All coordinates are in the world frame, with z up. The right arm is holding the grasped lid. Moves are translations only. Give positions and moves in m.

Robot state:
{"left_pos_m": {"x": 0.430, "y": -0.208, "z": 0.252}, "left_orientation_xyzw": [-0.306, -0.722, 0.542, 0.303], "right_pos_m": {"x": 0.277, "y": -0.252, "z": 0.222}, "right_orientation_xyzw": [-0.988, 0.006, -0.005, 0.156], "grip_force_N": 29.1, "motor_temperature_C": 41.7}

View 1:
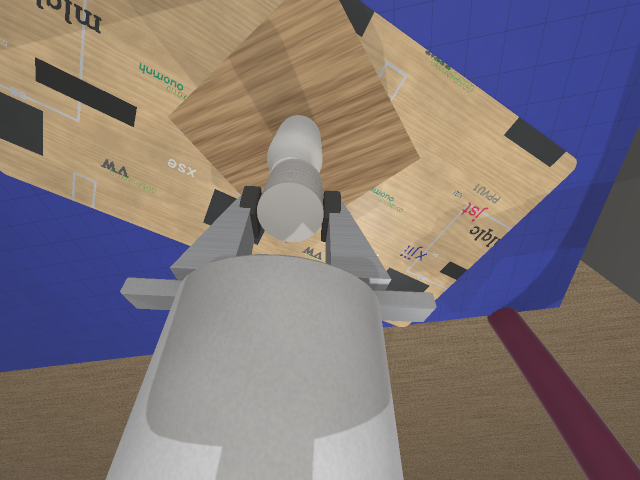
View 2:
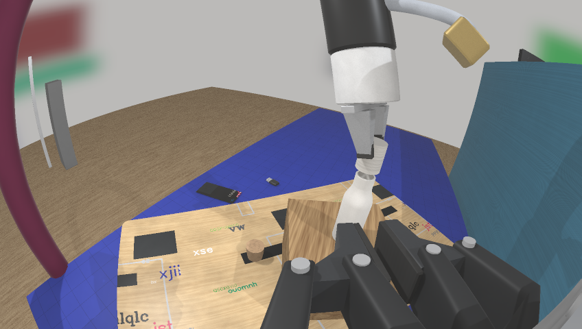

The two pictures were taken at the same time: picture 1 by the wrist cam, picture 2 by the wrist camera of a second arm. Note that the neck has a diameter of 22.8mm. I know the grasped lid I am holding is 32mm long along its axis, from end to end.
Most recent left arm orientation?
[-0.306, -0.722, 0.542, 0.303]
